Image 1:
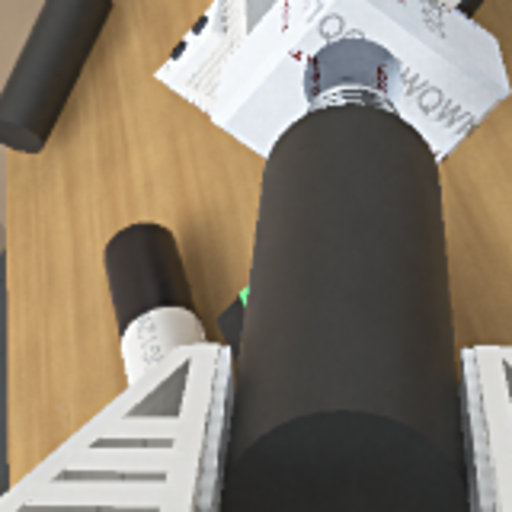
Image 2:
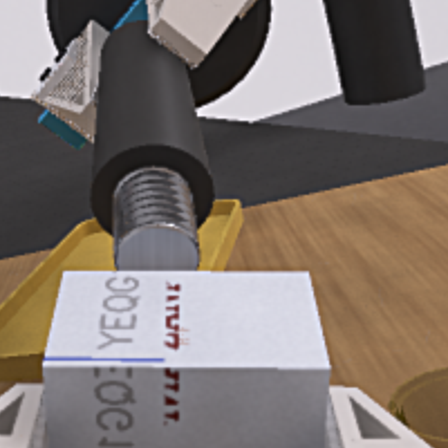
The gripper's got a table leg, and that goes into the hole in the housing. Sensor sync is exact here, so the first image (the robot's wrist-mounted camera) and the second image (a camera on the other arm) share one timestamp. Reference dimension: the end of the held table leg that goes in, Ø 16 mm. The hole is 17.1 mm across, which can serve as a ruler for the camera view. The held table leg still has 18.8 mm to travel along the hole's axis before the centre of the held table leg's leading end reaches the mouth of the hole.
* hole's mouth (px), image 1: (353, 82)
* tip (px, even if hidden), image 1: (352, 128)
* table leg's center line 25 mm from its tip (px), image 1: (350, 205)
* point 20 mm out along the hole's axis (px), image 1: (354, 145)
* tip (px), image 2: (157, 261)
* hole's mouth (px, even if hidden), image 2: (163, 338)
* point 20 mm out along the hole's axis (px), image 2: (166, 264)
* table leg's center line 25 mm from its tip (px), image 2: (151, 182)
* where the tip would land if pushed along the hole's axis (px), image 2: (153, 330)
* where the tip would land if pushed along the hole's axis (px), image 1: (351, 71)
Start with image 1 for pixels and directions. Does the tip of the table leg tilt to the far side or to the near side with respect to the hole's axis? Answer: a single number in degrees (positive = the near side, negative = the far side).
-6.7
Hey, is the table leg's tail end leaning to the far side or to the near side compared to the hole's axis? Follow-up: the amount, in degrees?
6.7 degrees to the near side
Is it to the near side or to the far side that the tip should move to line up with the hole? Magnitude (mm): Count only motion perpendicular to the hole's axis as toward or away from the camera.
2 mm to the far side
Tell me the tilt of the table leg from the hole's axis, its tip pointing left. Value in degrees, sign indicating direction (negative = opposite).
-0.7
